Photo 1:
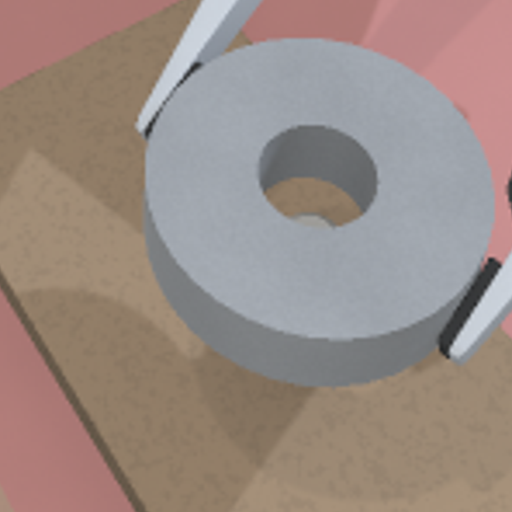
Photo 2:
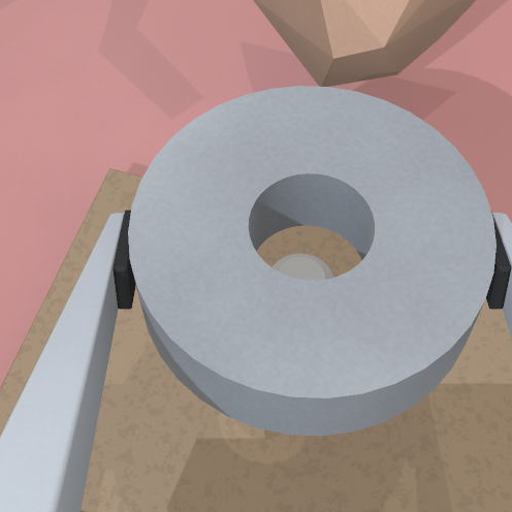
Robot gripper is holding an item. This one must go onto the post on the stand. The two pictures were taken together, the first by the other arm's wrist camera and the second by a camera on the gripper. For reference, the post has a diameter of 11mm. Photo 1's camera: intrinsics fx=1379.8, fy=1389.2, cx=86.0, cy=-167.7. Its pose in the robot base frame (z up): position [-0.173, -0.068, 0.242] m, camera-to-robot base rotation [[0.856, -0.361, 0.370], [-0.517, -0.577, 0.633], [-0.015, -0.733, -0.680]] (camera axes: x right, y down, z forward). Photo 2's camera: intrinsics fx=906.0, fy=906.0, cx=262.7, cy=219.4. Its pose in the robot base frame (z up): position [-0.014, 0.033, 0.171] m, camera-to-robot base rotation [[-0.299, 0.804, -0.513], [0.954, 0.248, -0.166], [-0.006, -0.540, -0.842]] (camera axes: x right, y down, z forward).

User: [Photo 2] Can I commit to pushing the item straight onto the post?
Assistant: Yes. It's lined up and straight, so guide it straight on.
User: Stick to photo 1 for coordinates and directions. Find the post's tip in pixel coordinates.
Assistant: (312, 237)
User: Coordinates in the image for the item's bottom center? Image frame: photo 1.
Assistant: (309, 226)
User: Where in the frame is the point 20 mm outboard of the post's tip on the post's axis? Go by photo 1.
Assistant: (324, 166)
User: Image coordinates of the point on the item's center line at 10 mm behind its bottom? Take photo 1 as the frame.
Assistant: (314, 191)
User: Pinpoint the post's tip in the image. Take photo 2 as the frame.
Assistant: (300, 277)
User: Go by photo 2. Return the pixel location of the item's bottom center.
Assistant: (307, 274)
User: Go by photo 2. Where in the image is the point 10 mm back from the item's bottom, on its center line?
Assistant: (310, 241)
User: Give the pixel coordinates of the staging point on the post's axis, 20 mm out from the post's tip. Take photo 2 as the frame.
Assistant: (305, 209)
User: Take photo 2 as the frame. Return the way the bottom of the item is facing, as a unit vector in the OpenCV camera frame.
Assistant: [0.00, 0.54, 0.84]
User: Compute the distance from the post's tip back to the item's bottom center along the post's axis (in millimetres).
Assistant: 2 mm
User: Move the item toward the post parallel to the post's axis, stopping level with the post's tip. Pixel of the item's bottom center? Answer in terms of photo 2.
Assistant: (307, 279)
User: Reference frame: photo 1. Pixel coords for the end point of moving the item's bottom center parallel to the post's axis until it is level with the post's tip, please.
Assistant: (308, 232)
